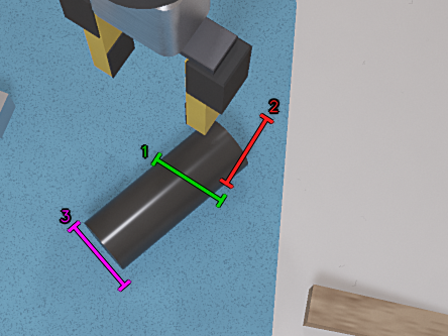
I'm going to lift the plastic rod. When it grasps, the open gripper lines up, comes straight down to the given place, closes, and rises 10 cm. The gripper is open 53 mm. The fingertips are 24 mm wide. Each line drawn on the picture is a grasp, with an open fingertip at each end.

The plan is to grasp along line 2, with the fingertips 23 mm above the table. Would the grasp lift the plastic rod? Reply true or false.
false
